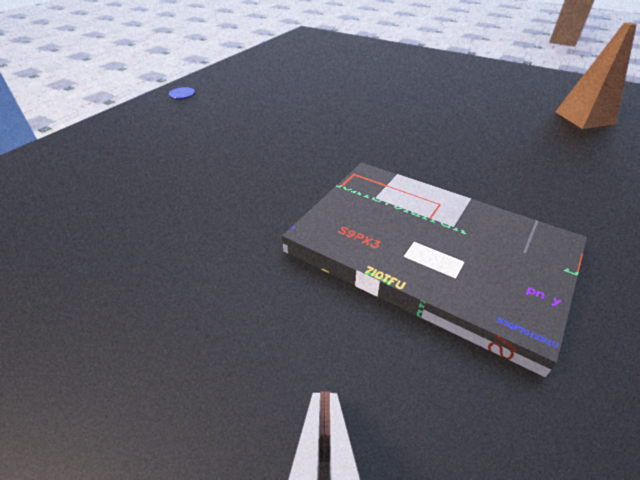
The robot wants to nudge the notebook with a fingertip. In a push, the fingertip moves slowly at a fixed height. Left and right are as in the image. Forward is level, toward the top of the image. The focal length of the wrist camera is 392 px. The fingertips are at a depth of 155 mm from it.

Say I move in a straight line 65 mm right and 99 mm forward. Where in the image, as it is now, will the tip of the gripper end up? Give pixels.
(435, 234)

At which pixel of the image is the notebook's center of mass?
(431, 244)

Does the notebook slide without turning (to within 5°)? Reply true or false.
true
